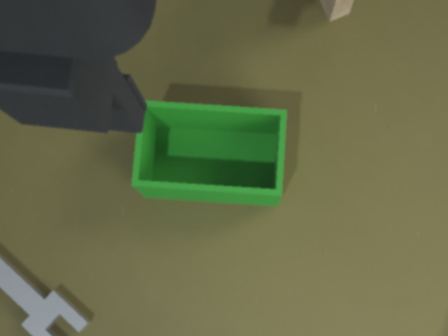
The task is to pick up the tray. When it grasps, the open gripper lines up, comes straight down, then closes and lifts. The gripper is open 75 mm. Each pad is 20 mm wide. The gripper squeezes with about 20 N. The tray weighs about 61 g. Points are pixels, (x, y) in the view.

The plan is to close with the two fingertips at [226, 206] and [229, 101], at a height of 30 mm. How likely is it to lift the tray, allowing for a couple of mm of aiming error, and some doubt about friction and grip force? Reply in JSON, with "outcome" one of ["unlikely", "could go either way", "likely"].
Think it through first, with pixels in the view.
Way in: clear.
The fingers overlap it by 15 mm from their tips.
Width at the pads: 59 mm
Once gripped, the pads press on it head-on.
Weight: about 61 g
Center of mass: [212, 157], 11 mm horizontally from the middle of where it's gripped
The pads can hold that.
Answer: {"outcome": "likely"}
